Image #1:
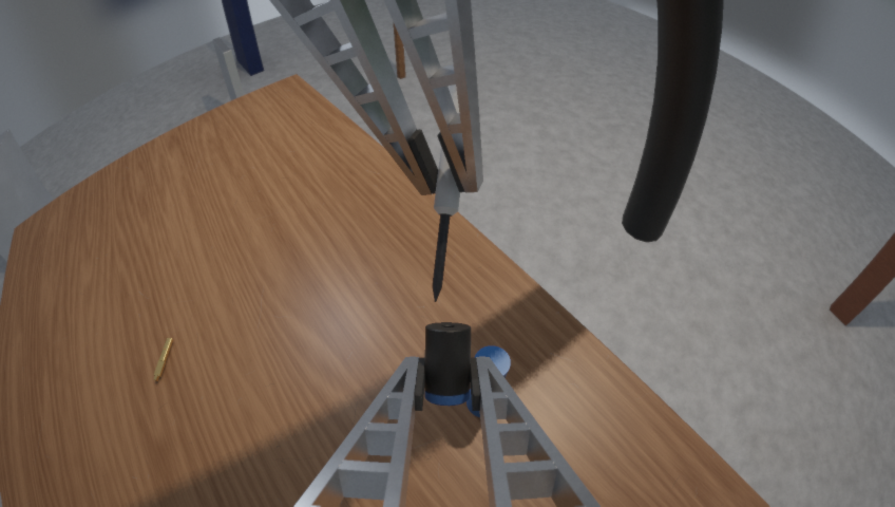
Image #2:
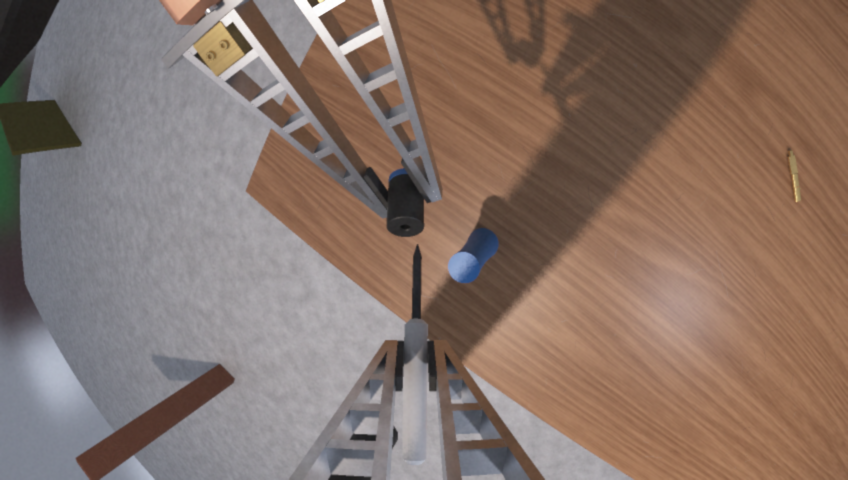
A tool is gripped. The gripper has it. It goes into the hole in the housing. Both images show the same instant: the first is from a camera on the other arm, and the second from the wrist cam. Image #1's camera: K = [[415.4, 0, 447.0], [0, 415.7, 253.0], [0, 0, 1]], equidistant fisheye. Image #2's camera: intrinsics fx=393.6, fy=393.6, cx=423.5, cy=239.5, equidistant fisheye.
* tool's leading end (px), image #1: [435, 302]
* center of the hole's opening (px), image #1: [448, 326]
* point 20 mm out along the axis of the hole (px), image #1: [449, 269]
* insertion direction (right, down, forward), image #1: [-0.02, 1.00, 0.02]
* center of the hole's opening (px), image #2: [405, 227]
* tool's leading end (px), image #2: [417, 244]
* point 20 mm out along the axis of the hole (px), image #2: [404, 270]
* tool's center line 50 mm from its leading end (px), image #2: [415, 366]
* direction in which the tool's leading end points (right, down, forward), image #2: [0.01, -0.93, 0.36]
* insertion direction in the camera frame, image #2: [-0.01, -0.86, 0.51]
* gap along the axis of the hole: 8.2 mm
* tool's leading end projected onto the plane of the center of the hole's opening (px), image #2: [417, 227]
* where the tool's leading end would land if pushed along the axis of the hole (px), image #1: [435, 324]
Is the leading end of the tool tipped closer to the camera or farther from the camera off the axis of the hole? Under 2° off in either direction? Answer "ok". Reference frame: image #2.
closer
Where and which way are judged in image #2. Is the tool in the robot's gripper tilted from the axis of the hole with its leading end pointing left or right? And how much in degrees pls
right, 1°
